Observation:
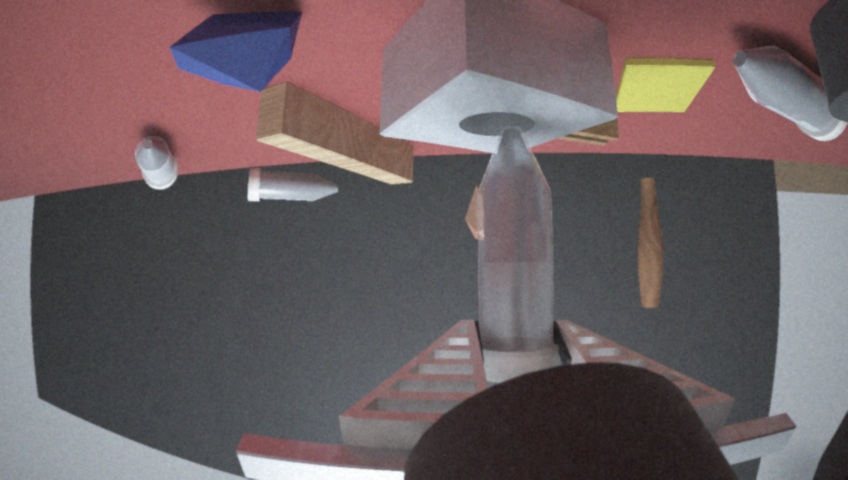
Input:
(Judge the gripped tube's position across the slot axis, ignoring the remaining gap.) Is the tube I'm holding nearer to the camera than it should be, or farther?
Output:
It's nearer than it should be.
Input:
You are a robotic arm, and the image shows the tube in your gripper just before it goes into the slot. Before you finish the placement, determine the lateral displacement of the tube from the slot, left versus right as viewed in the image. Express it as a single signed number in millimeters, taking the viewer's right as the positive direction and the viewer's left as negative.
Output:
+4 mm
